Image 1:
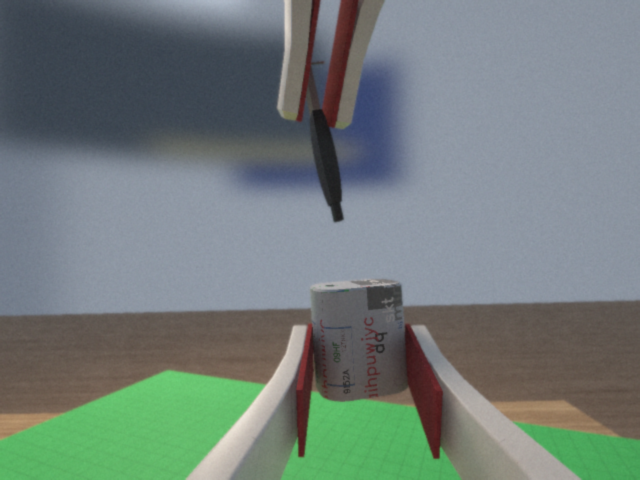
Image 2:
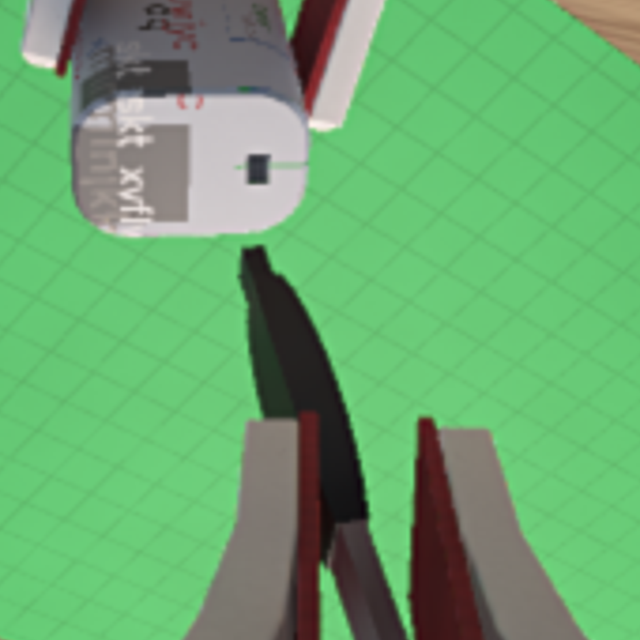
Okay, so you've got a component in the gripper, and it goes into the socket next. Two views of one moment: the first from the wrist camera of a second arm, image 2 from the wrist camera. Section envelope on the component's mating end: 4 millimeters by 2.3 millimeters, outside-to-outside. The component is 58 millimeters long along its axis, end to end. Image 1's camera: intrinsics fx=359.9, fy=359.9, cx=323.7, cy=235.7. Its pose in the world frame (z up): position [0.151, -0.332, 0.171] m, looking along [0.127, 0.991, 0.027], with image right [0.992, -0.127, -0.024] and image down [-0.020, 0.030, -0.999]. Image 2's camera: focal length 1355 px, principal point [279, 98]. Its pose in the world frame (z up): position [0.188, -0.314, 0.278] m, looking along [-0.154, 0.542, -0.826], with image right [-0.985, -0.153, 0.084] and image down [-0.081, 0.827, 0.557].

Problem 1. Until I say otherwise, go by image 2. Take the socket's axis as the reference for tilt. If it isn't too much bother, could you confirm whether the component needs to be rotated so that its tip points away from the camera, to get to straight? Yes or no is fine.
Yes
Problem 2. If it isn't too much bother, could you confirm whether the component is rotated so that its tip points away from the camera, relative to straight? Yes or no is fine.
No
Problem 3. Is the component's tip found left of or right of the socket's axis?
left
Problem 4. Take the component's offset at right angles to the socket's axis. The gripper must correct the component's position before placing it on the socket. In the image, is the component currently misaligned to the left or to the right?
To the left
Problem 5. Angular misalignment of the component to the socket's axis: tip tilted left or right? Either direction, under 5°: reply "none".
left
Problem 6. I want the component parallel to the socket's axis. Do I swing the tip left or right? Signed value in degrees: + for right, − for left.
+7
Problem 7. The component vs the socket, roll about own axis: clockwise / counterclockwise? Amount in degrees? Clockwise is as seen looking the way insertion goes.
Unclear from this view: probably between 9° clockwise and 22° counterclockwise. I'd look again from closer, or from another side.
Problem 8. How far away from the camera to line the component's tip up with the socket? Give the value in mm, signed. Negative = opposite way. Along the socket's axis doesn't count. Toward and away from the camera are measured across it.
+3.6
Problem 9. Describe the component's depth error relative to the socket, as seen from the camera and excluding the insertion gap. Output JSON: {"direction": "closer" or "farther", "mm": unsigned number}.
{"direction": "closer", "mm": 3.6}
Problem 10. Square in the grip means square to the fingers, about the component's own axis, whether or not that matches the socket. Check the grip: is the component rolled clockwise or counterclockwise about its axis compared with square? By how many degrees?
Unclear from this view: somewhere between 25° clockwise and 6° counterclockwise. A closer look or another angle would help.
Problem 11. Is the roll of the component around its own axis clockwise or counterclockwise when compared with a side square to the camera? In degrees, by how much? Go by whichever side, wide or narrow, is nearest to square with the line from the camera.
Hard to tell from this view: probably between 36° clockwise and 5° clockwise. A closer look or another angle would help.
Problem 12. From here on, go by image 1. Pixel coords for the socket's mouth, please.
[330, 285]
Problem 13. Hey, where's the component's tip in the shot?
[338, 221]
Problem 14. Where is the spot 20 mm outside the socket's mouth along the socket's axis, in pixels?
[326, 218]
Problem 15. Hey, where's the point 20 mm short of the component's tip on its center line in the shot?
[324, 154]
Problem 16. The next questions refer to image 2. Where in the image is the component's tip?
[250, 260]
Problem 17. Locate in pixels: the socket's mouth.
[258, 169]
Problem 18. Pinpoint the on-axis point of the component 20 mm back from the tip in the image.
[305, 421]
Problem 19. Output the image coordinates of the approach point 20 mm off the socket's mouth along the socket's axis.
[279, 292]
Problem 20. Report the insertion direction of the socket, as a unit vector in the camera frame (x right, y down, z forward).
[-0.12, -0.56, 0.82]
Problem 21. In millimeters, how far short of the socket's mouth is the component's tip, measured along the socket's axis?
18.8 mm
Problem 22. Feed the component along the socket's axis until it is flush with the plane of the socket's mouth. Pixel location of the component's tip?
[233, 146]
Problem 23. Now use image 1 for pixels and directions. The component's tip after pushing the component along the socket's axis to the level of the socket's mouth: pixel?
[342, 285]
